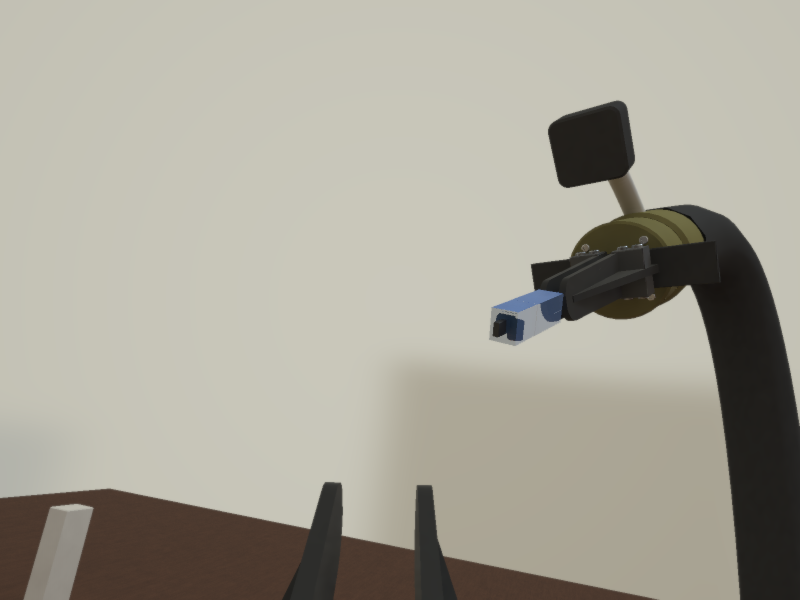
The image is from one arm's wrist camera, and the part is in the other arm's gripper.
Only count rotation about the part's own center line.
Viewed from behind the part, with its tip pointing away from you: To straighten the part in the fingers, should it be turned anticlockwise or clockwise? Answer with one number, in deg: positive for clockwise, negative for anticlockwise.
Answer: 14
